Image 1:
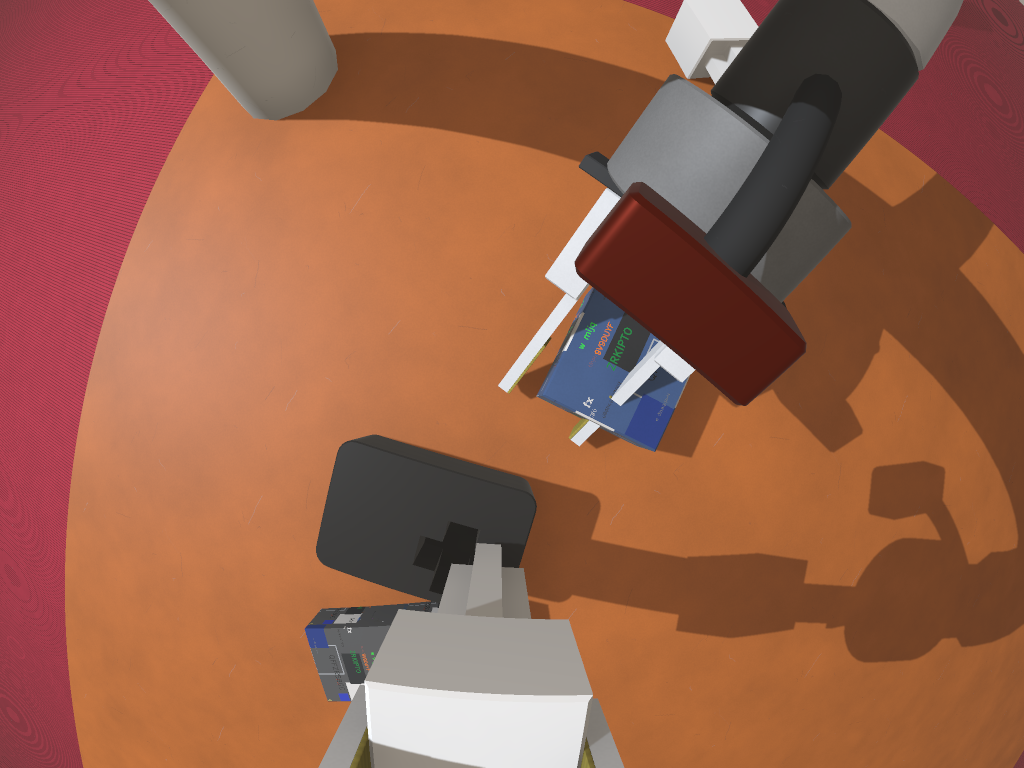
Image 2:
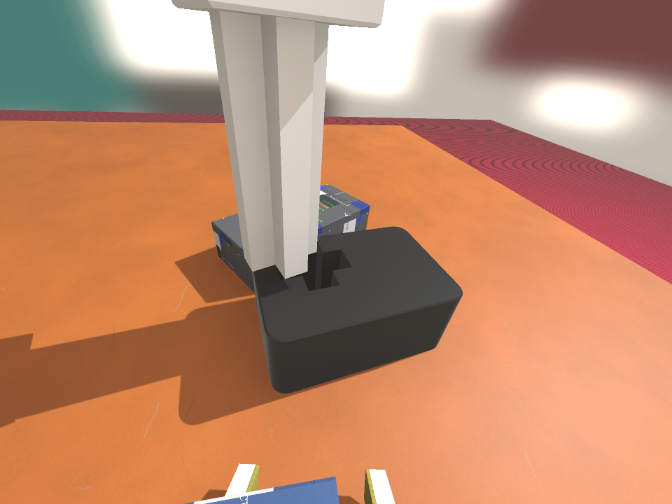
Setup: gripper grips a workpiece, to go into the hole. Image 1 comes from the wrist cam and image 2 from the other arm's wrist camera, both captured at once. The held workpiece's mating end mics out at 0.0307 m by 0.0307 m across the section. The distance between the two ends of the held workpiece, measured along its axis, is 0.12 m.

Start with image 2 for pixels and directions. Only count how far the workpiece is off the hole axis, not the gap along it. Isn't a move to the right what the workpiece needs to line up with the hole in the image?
Yes
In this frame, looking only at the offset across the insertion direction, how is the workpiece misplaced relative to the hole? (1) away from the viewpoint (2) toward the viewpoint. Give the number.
2
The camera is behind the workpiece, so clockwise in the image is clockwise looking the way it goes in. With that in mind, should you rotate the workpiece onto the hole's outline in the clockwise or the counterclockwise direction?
Rotate it in the clockwise direction.
